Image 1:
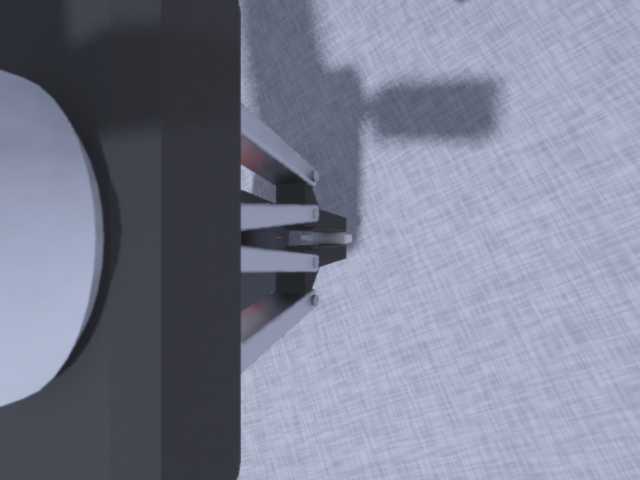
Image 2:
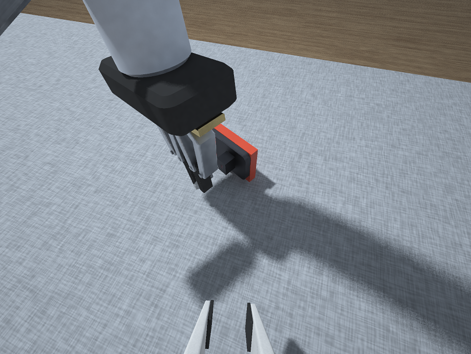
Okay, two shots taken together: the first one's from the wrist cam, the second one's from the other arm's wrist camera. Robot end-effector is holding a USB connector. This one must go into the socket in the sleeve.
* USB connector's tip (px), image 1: (304, 237)
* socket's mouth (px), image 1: (279, 237)
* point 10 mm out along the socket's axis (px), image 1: (295, 237)
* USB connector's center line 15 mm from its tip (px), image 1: (330, 238)
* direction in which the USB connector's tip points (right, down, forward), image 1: [-0.91, -0.02, 0.41]
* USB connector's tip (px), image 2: (212, 174)
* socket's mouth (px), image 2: (221, 166)
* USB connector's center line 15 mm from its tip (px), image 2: (202, 182)
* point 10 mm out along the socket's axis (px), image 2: (215, 171)
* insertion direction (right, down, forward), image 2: [0.71, -0.58, 0.40]
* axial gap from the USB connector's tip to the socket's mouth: 15 mm
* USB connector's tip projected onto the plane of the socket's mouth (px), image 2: (221, 167)
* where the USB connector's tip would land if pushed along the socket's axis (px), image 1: (280, 237)
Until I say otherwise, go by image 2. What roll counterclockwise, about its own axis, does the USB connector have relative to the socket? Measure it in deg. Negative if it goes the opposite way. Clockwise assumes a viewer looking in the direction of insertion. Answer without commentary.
8
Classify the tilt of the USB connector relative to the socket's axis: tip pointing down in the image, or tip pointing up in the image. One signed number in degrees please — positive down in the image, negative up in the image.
1
